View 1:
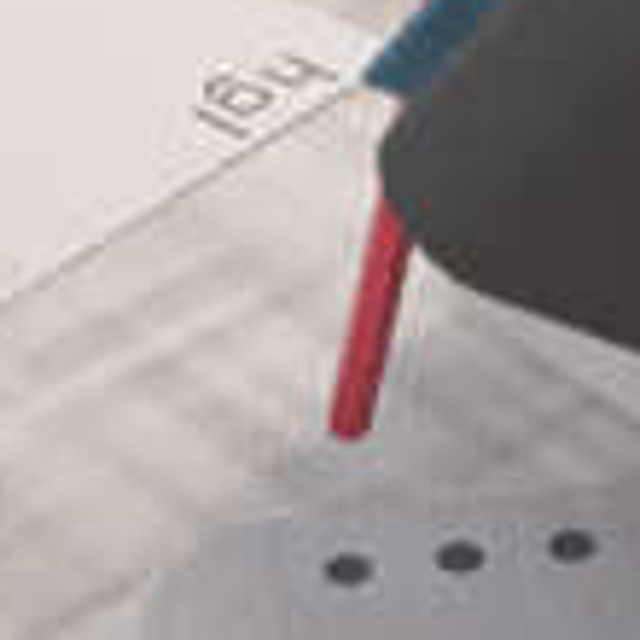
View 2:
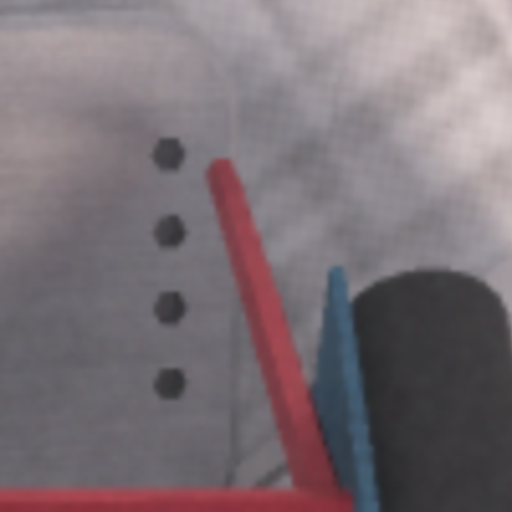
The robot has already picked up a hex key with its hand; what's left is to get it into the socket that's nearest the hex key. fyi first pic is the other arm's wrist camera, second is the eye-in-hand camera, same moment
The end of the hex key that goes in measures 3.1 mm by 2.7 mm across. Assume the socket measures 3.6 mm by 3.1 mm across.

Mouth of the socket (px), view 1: (348, 570)
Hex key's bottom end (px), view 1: (346, 426)
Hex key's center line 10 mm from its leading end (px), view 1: (370, 324)
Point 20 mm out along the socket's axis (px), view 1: (336, 322)
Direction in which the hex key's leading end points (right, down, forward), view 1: [-0.18, 0.69, 0.70]
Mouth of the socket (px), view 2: (169, 155)
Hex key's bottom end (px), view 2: (221, 173)
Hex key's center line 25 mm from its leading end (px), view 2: (248, 259)
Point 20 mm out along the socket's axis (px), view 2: (238, 181)
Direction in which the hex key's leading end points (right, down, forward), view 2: [0.00, -0.37, 0.93]
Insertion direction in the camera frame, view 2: [-0.23, -0.21, 0.95]
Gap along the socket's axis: 10.4 mm
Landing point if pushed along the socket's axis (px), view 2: (186, 159)
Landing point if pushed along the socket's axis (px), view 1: (352, 552)
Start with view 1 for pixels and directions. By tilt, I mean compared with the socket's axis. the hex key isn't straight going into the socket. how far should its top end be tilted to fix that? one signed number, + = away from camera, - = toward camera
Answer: +12.9°
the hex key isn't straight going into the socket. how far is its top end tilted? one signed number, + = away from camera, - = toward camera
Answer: -12.9°
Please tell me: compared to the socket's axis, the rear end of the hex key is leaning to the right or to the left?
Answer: Right
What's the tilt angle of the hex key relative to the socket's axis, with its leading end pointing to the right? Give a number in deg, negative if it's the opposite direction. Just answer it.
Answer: -10.2
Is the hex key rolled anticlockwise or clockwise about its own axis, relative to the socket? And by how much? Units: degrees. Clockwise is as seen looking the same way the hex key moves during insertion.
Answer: Can't tell exactly from this view: somewhere between 21.0° clockwise and 18.0° anticlockwise. A closer look or another angle would help.
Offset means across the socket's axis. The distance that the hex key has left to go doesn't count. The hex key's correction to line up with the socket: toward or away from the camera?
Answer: Toward
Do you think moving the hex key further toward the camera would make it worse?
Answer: No
